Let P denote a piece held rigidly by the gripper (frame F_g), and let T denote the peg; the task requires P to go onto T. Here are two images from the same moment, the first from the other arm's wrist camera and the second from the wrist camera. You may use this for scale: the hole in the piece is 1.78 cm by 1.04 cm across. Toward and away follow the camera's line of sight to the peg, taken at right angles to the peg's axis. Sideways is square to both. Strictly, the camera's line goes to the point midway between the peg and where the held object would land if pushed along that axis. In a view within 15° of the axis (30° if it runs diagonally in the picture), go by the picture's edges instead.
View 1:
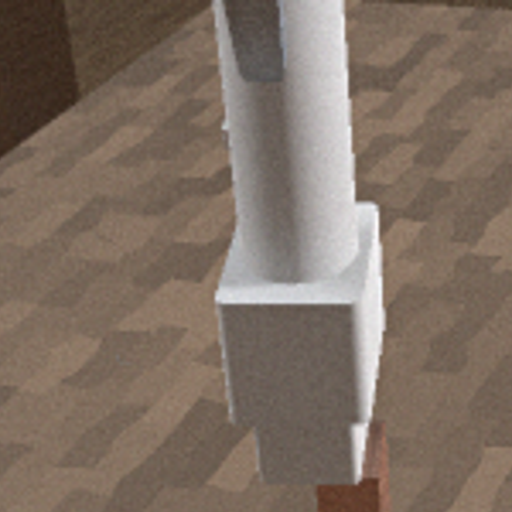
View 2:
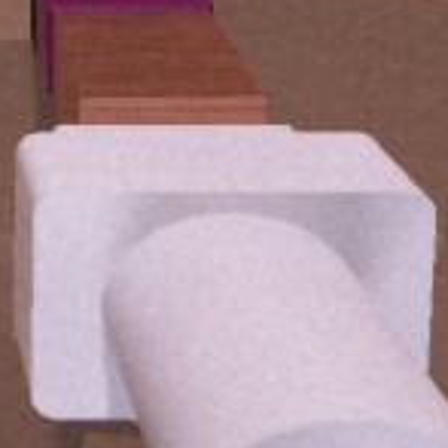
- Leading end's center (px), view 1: [316, 445]
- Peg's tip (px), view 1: [350, 448]
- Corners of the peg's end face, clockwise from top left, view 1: [324, 421], [385, 420], [378, 477], [314, 478]
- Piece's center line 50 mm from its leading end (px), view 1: [286, 97]
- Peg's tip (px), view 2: [170, 144]
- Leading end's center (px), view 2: [170, 198]
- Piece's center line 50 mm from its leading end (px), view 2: [282, 408]
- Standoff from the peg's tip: 1 mm
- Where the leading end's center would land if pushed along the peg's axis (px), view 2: [169, 196]
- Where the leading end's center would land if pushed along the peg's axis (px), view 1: [317, 449]
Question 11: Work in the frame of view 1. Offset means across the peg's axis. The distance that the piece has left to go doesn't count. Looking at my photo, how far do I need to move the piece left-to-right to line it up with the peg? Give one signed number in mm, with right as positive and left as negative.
+5 mm
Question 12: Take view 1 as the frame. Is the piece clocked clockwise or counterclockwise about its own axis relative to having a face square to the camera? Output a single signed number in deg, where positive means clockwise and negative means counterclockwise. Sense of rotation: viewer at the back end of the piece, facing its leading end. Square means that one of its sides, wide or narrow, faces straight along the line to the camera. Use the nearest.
8
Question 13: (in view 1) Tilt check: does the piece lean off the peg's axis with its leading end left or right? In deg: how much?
Left, 1°
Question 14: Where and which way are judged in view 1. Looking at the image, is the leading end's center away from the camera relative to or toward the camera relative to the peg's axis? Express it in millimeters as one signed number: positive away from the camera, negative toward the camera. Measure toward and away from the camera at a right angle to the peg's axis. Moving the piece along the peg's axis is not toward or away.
1
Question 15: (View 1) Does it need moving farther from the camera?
No.
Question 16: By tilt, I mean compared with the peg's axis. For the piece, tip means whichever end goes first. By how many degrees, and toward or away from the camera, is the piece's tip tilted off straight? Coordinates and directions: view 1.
2 degrees, away from the camera.
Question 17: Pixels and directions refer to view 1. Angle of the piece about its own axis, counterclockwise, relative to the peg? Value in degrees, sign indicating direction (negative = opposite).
-1
